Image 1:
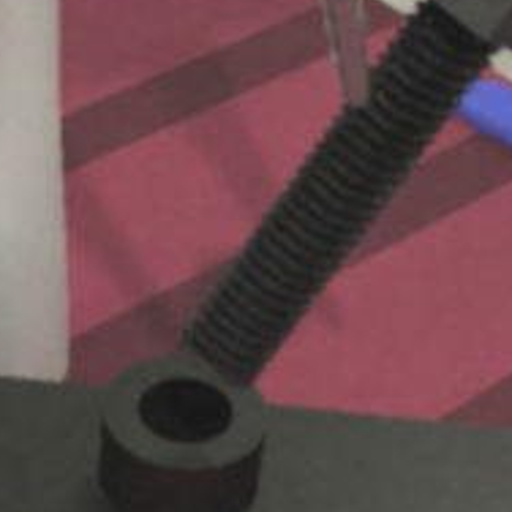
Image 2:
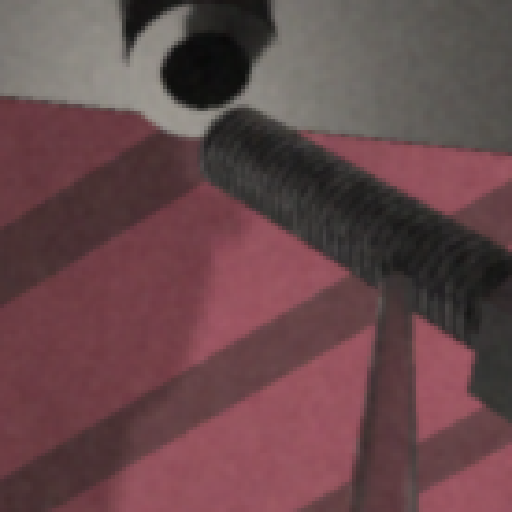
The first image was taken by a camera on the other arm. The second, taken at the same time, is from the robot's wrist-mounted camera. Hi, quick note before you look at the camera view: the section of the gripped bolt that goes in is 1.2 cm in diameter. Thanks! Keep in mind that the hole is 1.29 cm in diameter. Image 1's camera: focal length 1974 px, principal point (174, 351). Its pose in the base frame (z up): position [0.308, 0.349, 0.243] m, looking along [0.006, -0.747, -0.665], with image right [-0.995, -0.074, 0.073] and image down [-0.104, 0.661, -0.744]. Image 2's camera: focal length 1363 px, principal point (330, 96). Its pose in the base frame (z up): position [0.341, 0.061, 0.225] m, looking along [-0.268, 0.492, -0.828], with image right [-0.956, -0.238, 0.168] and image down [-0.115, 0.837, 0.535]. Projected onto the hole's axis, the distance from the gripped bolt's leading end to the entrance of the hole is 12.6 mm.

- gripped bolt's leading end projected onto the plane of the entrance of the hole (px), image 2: (222, 95)
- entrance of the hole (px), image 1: (185, 410)
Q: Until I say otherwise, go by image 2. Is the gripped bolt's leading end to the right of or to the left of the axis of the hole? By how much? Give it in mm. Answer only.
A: right, 1.7 mm
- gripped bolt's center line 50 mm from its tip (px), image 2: (500, 305)
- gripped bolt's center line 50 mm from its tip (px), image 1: (444, 45)
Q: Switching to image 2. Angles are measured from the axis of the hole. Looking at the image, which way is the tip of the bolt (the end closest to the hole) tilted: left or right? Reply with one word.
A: left
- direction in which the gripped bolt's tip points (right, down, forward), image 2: [-0.63, -0.32, 0.70]
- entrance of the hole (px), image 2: (206, 72)
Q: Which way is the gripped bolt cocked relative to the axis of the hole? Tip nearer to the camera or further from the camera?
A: further
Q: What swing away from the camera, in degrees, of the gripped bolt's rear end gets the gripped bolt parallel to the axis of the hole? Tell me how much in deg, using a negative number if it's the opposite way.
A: 4
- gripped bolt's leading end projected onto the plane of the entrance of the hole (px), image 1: (206, 430)
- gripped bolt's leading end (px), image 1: (215, 359)
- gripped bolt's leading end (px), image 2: (232, 145)
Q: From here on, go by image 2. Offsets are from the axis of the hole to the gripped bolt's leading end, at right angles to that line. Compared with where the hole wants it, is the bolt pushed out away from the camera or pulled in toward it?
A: Pushed out
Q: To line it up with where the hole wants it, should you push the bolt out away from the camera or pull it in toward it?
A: Pull in
